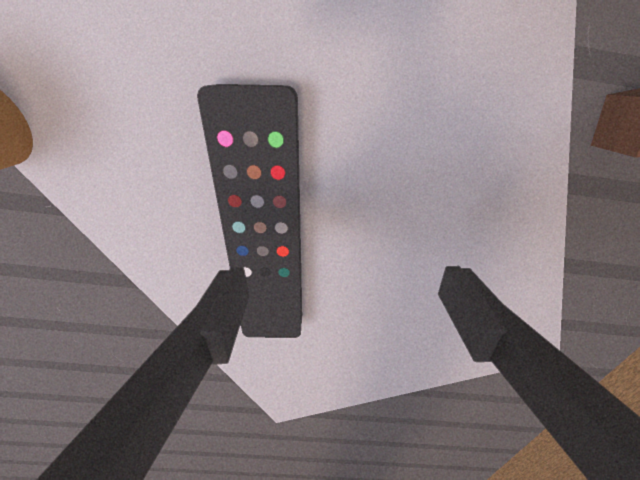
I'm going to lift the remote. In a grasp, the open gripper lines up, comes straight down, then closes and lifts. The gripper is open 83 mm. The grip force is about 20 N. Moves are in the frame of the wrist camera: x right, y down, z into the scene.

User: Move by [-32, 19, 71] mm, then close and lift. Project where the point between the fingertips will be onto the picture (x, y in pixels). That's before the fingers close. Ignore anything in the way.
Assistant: [288, 293]

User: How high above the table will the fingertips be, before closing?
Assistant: 12 mm

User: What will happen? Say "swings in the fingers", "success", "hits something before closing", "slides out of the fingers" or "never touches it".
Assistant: success
